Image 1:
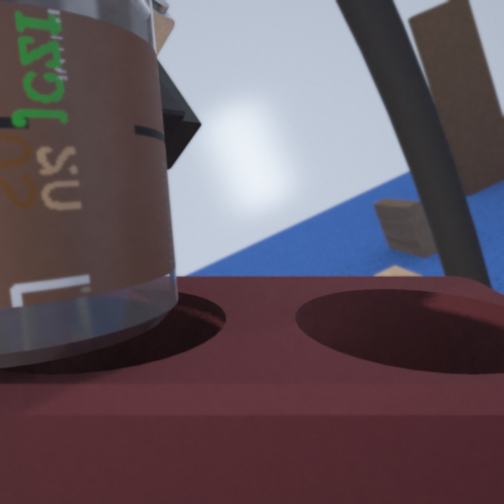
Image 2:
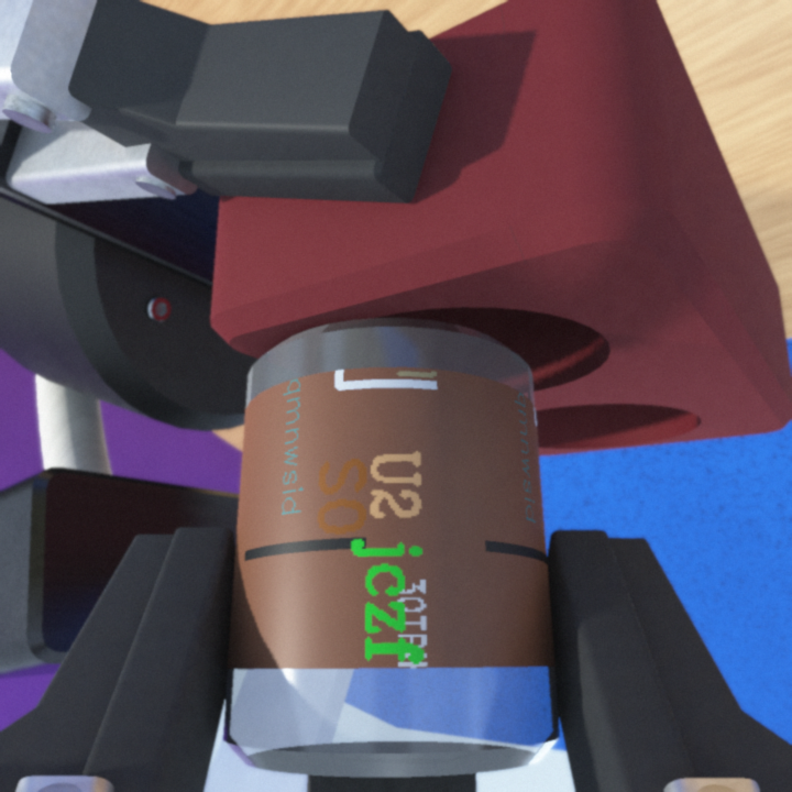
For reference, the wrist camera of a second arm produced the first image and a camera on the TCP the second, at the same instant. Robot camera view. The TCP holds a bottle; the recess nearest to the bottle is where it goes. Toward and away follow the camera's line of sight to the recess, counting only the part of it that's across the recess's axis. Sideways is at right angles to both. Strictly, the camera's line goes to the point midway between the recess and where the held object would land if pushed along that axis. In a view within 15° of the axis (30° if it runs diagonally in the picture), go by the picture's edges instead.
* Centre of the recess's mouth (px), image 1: (104, 320)
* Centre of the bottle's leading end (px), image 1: (48, 327)
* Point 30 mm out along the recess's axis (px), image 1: (91, 110)
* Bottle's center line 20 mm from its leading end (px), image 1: (29, 174)
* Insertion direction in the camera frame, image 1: [0.00, 0.98, 0.18]
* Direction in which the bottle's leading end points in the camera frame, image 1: [0.07, 0.99, 0.12]
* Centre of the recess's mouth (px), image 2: (460, 361)
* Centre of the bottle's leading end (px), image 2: (390, 372)
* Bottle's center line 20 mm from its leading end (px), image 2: (391, 534)
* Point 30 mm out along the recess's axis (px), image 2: (464, 612)
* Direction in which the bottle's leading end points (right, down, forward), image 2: [-0.01, -0.94, 0.35]
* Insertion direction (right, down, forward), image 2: [0.01, -0.97, 0.26]
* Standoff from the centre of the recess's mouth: 1.5 mm
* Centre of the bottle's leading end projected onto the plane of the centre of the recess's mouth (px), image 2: (390, 360)
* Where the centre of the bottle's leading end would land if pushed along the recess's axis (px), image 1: (49, 338)

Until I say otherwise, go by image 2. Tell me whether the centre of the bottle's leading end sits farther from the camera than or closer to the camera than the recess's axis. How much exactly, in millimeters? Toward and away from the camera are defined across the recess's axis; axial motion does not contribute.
0.6 mm closer

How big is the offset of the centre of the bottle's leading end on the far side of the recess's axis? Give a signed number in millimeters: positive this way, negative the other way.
-0.6

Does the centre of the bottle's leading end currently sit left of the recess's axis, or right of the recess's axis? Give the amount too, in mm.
8.7 mm left

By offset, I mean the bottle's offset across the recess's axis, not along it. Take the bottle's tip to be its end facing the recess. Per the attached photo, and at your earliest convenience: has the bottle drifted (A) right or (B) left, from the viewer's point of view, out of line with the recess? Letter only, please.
B

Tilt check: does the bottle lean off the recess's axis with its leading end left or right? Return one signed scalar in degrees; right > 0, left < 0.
-1

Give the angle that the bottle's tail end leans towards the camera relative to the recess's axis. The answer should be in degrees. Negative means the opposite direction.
5

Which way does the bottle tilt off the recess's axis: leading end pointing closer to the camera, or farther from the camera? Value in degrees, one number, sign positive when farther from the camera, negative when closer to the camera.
5

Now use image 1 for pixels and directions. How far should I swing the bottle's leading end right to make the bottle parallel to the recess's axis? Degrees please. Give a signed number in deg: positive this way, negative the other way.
-2

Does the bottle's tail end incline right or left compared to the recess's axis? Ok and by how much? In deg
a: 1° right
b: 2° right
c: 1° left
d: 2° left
d
